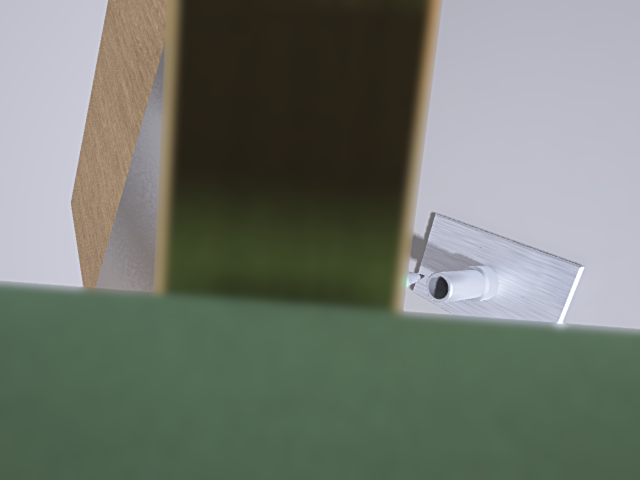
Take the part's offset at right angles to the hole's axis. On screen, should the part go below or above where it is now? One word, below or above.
below

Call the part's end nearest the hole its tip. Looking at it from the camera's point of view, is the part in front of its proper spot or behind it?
front

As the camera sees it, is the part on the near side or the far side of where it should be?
the near side

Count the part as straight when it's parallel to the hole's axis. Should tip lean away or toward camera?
toward
